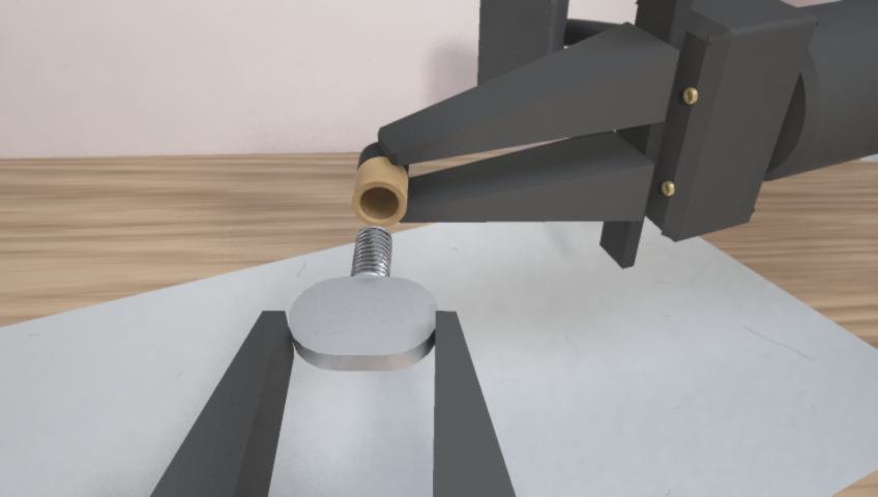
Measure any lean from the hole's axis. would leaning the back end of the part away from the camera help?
no
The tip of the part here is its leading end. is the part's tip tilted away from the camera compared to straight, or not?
no
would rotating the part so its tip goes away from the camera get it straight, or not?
yes
